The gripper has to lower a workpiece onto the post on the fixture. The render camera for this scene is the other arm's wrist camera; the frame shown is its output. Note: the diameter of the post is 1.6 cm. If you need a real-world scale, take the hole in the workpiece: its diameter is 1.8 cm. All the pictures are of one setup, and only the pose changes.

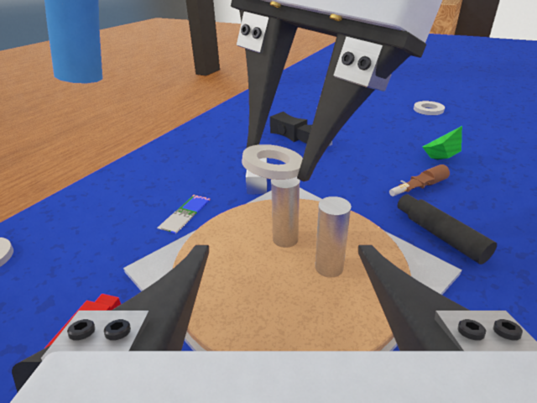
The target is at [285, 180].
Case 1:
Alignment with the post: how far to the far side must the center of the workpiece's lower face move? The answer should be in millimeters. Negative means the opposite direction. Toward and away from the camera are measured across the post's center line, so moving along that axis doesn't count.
+4

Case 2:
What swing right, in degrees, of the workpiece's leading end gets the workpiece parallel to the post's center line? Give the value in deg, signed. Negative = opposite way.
+10

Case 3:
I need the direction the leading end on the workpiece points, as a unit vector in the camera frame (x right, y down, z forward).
[-0.14, 0.85, 0.51]

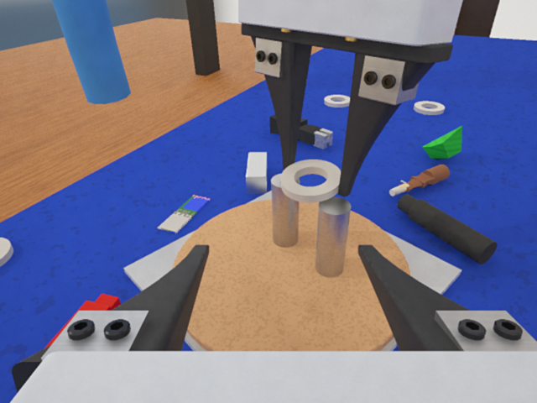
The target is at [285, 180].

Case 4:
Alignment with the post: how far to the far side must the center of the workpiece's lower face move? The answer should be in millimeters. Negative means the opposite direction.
+7

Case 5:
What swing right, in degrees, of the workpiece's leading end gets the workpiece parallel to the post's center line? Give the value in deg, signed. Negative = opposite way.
-5

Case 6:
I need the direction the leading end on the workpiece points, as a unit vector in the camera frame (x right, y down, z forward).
[0.11, 0.77, 0.63]

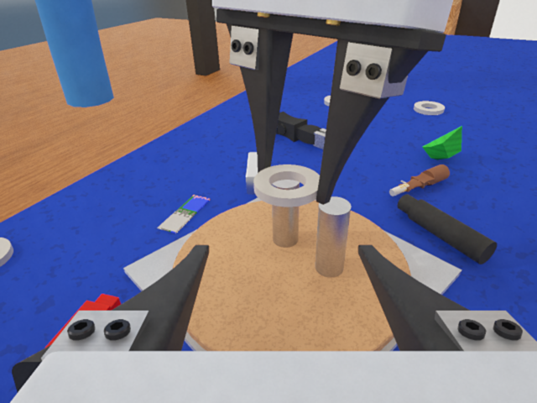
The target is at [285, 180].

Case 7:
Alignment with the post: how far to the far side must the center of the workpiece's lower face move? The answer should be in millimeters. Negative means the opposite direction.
+26

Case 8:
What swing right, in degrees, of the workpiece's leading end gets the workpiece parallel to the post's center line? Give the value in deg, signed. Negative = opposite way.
+1

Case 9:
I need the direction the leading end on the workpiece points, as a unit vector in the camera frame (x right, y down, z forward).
[0.01, 0.84, 0.54]

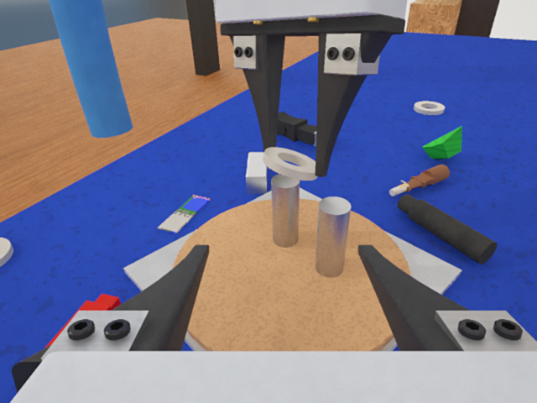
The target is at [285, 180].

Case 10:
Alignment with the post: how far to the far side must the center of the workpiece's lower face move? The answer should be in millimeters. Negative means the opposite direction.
-4

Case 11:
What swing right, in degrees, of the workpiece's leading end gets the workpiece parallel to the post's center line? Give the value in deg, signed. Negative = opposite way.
+18

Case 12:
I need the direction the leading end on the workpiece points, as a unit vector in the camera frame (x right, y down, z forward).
[-0.29, 0.86, 0.42]

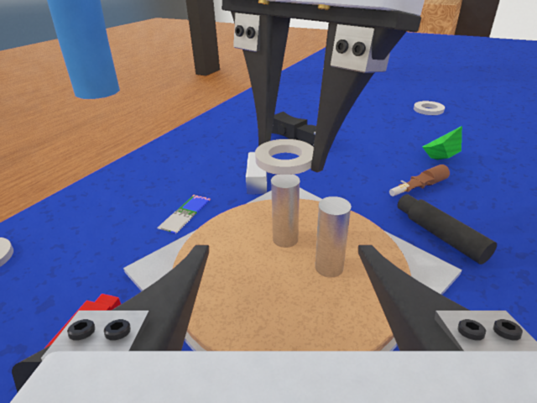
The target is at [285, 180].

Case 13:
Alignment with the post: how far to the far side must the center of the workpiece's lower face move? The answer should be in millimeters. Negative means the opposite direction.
0

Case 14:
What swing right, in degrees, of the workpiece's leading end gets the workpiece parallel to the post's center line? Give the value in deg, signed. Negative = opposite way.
0

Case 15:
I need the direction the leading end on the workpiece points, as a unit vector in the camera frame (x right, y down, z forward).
[0.03, 0.83, 0.56]

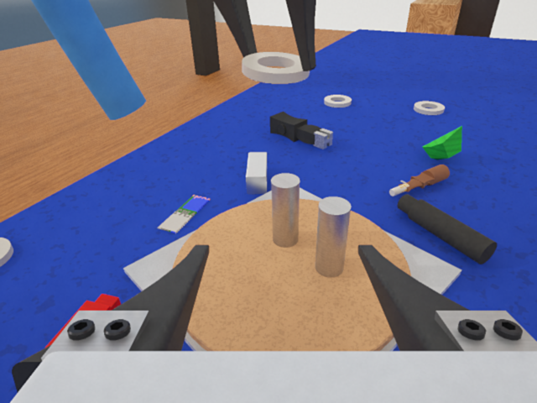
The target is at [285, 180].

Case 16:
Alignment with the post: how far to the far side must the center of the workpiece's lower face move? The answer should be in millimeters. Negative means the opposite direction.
-4

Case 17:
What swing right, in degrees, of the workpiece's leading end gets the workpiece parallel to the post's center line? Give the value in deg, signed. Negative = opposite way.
+4

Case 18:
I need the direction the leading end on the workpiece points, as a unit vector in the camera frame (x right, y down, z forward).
[-0.04, 0.79, 0.61]

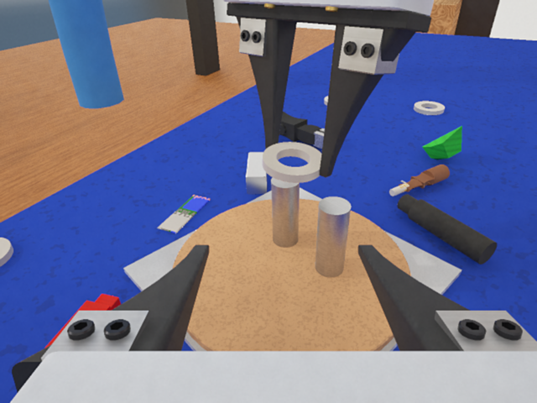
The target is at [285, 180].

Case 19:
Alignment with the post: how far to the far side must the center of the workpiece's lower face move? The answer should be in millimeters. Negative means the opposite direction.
+4

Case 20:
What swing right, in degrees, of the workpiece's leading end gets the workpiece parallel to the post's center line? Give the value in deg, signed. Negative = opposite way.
+4

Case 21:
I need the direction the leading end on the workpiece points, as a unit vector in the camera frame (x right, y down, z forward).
[-0.05, 0.78, 0.62]

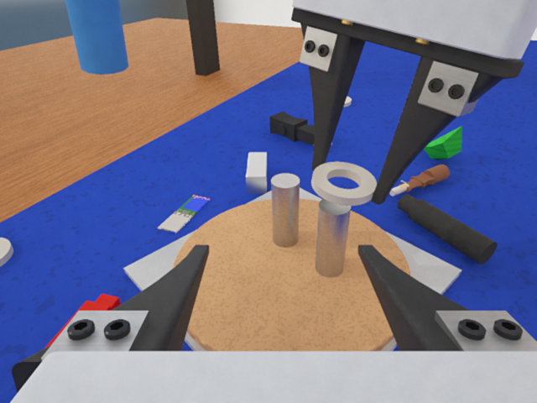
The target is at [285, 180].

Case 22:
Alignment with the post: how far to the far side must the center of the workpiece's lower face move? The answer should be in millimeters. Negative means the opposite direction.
+12

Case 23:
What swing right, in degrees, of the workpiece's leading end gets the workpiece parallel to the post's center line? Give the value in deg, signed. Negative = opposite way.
+5

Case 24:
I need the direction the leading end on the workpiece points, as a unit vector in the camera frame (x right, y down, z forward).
[-0.06, 0.79, 0.61]
